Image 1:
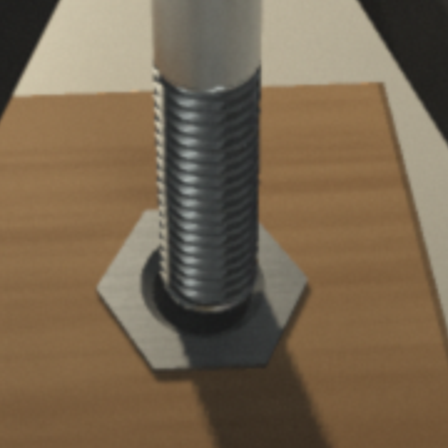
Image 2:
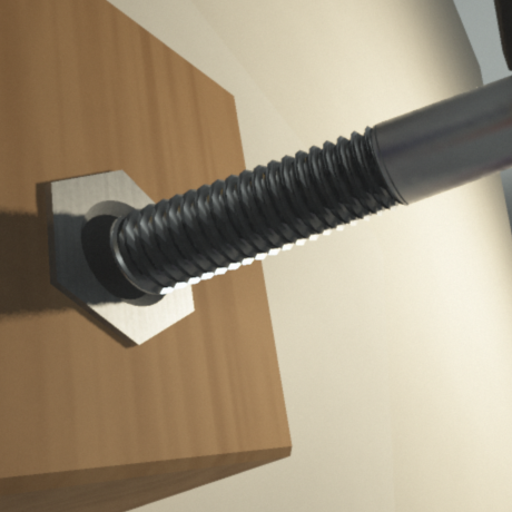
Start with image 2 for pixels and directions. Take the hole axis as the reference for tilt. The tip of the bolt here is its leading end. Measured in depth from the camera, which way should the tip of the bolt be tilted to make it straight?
Away from the camera
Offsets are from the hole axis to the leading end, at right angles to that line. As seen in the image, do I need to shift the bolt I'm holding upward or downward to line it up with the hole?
upward
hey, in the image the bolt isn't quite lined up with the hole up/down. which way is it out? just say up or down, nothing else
down
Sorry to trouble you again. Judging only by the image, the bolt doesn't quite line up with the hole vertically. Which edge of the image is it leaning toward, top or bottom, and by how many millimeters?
Bottom, 1 mm
